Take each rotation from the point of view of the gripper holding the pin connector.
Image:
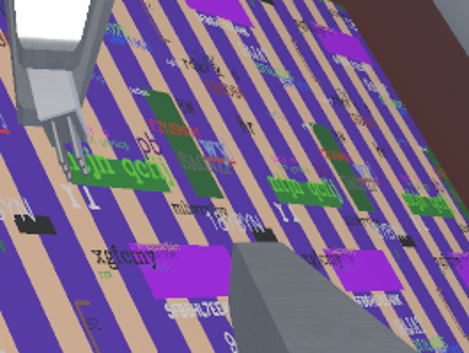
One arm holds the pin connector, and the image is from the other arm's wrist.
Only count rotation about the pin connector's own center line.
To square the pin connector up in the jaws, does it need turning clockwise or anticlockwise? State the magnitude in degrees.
anticlockwise, 16.2°
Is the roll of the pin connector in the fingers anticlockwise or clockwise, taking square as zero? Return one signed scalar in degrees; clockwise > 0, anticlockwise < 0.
16.2
